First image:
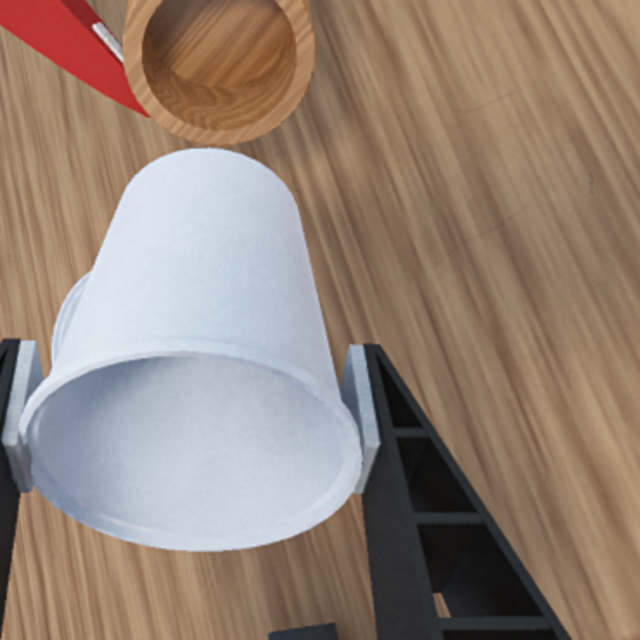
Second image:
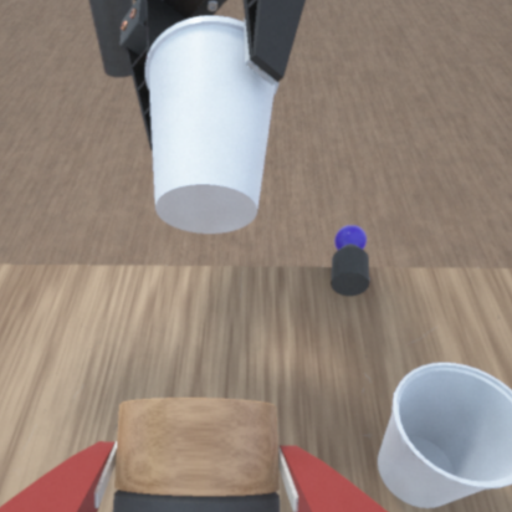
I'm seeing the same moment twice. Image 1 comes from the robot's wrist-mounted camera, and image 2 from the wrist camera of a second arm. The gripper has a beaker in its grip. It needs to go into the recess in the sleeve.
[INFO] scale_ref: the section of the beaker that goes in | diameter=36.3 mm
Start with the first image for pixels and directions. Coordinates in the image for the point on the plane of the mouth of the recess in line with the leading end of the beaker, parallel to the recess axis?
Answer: (207, 60)
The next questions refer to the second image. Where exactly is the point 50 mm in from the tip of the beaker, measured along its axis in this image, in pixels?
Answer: (211, 93)
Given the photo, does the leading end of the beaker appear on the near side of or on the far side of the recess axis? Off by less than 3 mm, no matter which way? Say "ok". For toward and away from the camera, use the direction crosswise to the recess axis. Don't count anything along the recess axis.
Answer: ok
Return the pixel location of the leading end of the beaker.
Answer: (206, 211)
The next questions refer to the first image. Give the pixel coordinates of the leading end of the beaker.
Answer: (209, 229)
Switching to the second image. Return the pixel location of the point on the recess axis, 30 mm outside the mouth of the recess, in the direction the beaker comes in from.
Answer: (199, 315)
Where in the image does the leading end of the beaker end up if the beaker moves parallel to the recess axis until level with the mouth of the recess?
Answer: (204, 405)
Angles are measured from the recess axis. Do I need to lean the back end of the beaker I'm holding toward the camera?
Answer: No.
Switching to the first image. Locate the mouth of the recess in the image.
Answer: (219, 59)
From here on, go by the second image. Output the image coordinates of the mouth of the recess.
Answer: (197, 406)
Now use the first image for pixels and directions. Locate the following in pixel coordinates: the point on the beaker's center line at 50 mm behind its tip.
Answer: (193, 428)
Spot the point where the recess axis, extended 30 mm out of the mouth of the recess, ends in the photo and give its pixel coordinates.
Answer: (221, 124)
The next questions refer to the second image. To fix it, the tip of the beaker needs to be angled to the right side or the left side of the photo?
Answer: It needs to be angled to the right side.
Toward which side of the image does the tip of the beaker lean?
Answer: Left
